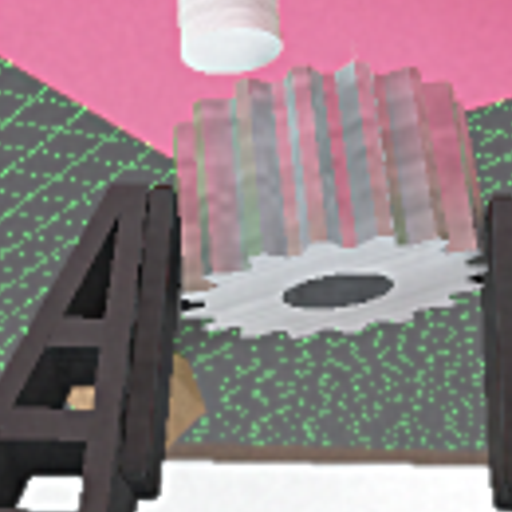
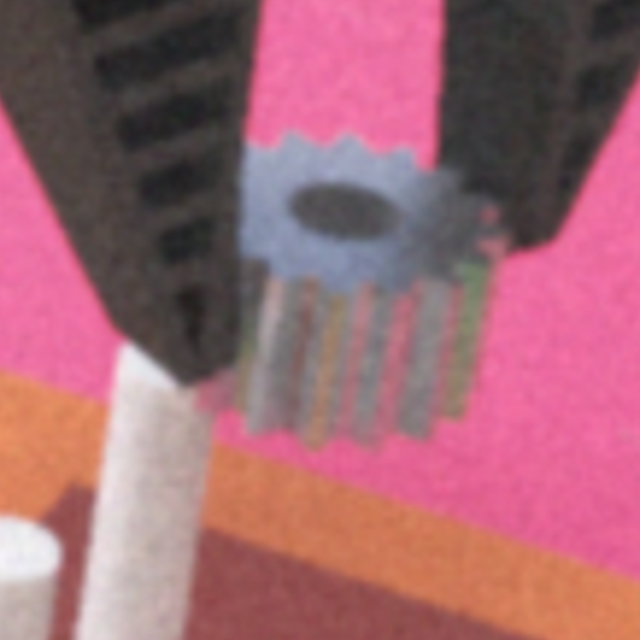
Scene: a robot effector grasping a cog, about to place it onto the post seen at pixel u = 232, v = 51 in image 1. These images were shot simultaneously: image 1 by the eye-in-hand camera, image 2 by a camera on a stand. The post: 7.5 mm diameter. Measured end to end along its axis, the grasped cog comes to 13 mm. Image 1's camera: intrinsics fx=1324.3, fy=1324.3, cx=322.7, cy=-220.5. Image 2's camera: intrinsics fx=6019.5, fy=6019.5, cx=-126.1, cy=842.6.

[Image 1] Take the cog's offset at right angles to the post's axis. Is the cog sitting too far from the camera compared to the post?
Yes

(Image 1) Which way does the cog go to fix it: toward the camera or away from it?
Toward the camera, 8.8 mm.

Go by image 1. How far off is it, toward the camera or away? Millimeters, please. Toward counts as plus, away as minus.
-8.8 mm

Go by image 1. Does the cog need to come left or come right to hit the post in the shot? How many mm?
Left, 6.0 mm

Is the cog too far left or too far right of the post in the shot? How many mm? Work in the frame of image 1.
Right, 6.0 mm

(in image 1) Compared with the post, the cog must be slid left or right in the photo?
Left
